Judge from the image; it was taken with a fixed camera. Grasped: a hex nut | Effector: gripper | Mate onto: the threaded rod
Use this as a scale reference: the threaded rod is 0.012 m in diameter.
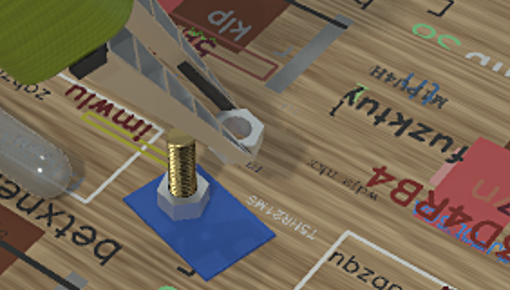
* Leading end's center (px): (235, 145)
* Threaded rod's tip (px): (180, 135)
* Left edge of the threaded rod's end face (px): (166, 136)
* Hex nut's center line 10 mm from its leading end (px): (236, 128)
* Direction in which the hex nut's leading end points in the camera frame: [-0.03, 0.62, 0.79]
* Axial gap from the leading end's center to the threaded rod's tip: 2.3 mm
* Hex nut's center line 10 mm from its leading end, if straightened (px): (235, 127)
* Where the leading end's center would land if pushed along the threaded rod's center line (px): (235, 149)
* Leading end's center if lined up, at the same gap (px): (180, 131)
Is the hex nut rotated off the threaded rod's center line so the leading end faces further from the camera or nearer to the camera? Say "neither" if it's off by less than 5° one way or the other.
neither
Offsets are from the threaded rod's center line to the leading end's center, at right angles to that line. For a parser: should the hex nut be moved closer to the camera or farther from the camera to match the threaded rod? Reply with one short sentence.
It should be moved farther from the camera.
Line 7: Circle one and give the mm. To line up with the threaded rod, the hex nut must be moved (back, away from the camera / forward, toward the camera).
Back, away from the camera, 8.0 mm
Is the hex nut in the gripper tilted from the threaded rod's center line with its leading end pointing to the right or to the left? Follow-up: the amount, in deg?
3° left
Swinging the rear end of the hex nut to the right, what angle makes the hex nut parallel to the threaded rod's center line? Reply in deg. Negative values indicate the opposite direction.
-3
